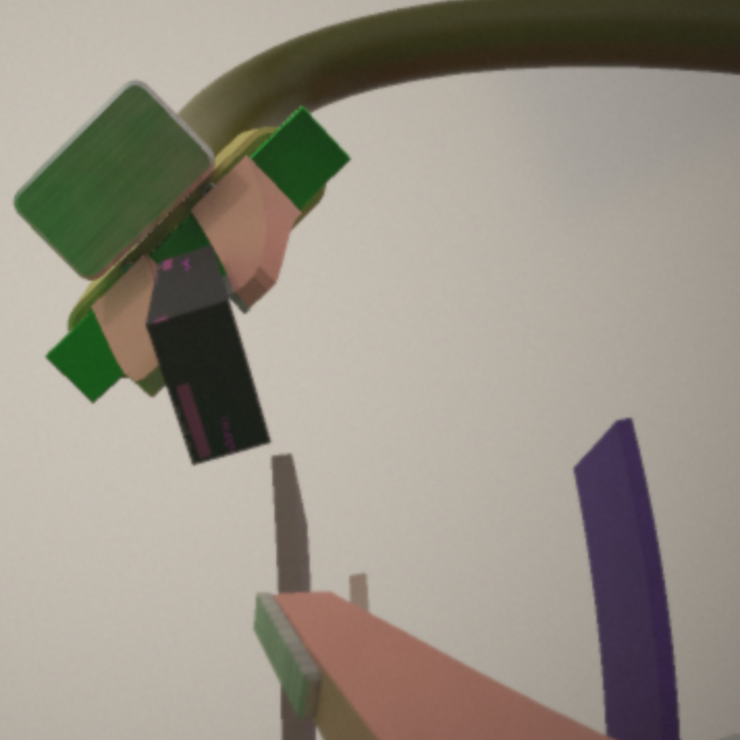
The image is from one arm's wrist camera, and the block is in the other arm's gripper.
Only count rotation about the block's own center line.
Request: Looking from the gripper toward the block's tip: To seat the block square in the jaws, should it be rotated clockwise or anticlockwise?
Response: clockwise
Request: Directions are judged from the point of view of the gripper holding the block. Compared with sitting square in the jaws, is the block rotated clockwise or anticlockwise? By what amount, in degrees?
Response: 26.4 degrees anticlockwise
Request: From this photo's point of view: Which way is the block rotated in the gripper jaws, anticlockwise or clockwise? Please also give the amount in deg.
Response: 26.4 degrees clockwise
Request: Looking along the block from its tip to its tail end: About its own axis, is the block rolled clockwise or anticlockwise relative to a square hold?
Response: clockwise
